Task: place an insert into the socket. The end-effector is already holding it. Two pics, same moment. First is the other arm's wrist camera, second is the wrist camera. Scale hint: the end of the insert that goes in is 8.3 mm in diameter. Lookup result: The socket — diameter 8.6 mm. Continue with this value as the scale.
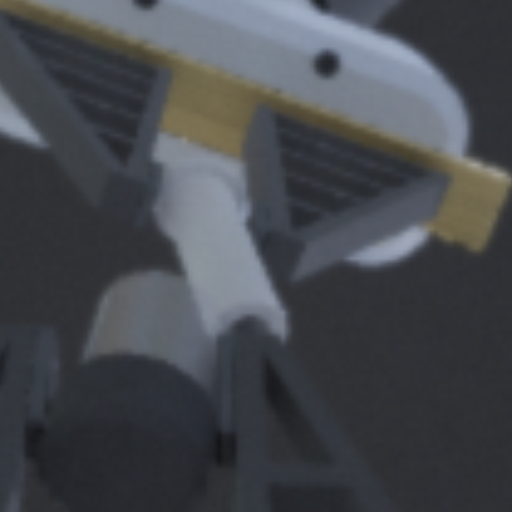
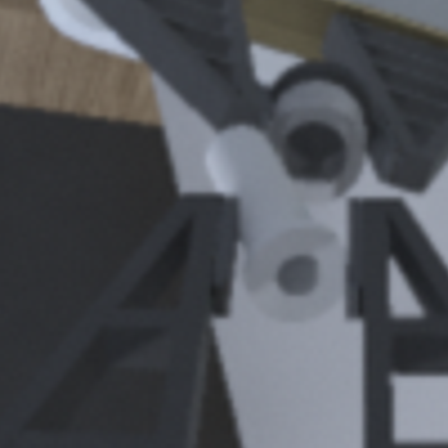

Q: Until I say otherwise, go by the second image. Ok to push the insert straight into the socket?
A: No. Swing the insert's rear end 16° left and 9° toward the top of the picture, pivoting on its tip. Move the insert 9.3 mm right. Then guide it straight in.
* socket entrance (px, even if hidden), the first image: x=160, y=323
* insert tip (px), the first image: x=248, y=335
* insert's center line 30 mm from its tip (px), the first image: x=197, y=201
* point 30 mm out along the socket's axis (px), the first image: x=199, y=177
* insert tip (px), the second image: x=238, y=156
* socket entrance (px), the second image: x=314, y=154
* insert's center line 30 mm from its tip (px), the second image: x=296, y=269
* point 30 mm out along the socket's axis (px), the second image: x=307, y=225
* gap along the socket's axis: 3.1 mm
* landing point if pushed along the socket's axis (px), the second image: x=240, y=150
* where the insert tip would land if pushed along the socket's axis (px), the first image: x=245, y=352
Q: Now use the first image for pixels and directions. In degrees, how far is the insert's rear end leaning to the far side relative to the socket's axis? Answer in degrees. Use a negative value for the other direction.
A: +6
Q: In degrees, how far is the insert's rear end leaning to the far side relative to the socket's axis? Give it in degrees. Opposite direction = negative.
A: +6
